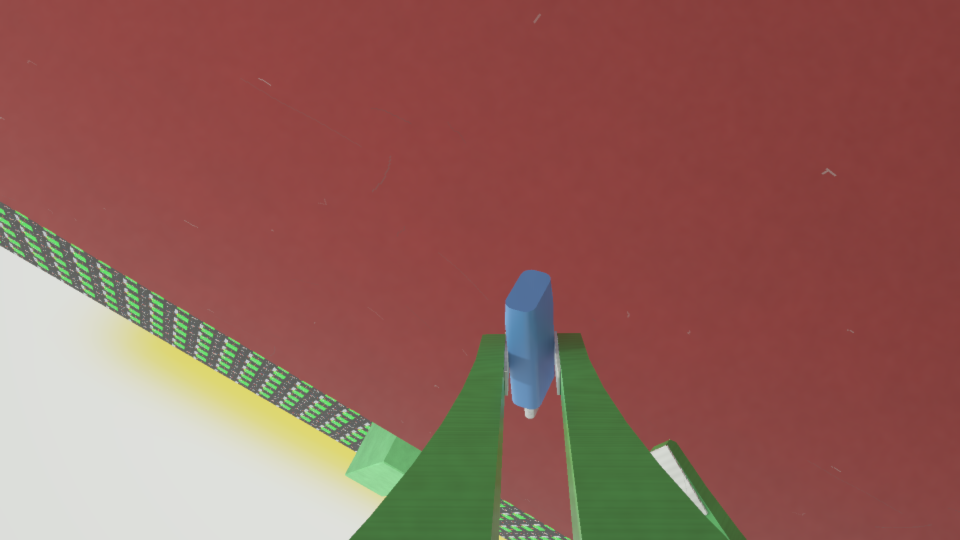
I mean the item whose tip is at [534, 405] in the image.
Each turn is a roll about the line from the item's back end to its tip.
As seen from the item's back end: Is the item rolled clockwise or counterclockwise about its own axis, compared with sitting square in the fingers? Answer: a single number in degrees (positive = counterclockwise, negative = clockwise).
-23
